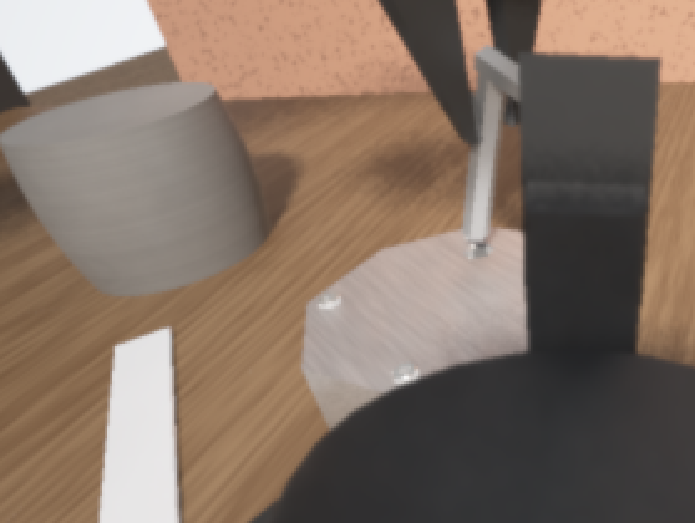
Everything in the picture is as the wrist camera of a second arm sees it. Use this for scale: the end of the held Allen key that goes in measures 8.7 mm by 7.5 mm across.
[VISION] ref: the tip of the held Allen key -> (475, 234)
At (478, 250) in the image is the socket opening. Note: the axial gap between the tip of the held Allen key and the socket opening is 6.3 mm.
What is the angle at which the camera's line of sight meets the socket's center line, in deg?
62°
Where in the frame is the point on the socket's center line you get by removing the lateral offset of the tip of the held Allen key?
(474, 234)
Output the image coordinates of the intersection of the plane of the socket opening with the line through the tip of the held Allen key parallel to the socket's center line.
(479, 250)
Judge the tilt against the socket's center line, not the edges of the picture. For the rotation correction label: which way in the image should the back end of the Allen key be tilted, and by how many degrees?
Left, 16°
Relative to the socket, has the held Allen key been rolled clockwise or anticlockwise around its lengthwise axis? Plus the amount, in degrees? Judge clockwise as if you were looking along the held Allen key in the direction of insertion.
Hard to tell from this view: somewhere between 26° clockwise and 18° anticlockwise. I'd look again from closer, or from another side.
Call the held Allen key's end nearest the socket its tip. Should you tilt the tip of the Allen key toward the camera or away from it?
toward
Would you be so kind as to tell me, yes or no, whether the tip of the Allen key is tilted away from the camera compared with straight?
Yes
